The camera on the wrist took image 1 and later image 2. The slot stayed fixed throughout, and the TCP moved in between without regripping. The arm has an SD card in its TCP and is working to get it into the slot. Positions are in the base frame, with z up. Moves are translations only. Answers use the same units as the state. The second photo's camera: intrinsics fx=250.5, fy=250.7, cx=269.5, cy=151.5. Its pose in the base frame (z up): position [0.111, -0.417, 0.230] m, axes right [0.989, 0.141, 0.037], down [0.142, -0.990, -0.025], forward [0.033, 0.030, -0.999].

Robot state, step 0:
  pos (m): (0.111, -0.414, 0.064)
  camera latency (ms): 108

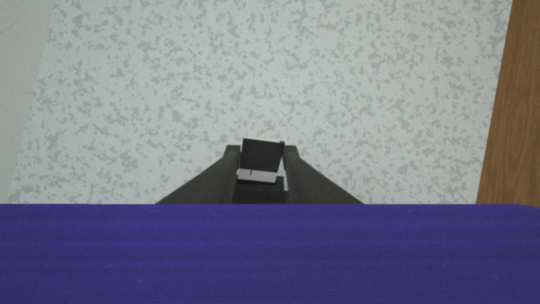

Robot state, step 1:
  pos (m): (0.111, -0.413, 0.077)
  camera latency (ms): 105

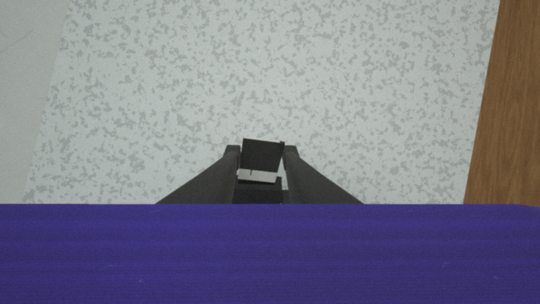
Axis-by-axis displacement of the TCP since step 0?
(0.000, 0.001, 0.013)
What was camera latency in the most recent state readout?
105 ms
